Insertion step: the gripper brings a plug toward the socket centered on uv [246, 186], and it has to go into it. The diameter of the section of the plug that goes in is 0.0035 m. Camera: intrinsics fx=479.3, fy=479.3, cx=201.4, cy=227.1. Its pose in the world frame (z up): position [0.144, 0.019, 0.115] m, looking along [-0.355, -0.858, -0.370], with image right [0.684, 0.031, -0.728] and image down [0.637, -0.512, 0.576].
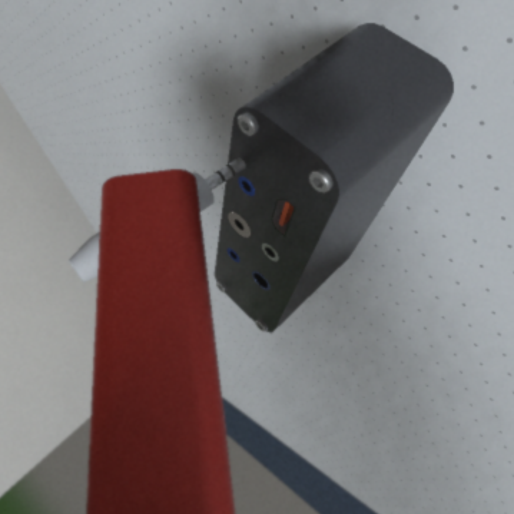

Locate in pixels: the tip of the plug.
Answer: [242, 162]
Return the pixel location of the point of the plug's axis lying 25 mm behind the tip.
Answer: [169, 210]
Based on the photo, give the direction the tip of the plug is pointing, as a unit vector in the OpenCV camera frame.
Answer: [0.78, -0.54, 0.31]
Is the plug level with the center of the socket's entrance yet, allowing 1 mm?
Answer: Yes
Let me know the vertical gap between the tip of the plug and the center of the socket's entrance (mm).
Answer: 0.3
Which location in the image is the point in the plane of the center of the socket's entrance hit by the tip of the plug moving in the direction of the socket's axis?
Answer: [243, 161]
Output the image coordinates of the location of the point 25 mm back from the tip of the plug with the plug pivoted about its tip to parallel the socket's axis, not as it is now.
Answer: [174, 214]
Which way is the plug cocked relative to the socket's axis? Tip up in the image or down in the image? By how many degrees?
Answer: 4° down
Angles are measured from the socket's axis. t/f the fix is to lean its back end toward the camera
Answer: true
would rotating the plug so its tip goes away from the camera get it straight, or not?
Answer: yes
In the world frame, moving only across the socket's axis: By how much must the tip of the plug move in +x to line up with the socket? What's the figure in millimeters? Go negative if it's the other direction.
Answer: +2.5
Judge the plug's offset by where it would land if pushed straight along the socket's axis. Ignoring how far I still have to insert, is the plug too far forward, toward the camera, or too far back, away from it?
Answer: It's too far forward.
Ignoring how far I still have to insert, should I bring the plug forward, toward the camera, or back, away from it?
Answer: I should bring it back.
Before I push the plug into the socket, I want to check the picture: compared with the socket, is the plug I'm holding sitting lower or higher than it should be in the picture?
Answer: higher
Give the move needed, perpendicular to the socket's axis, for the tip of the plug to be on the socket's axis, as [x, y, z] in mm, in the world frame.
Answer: [2.5, -8.9, 0.0]
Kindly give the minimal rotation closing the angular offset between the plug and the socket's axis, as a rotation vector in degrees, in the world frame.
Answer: [-2, 5, 0]
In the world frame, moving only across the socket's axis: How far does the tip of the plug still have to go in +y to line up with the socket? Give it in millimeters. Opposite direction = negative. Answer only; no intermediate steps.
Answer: -8.9
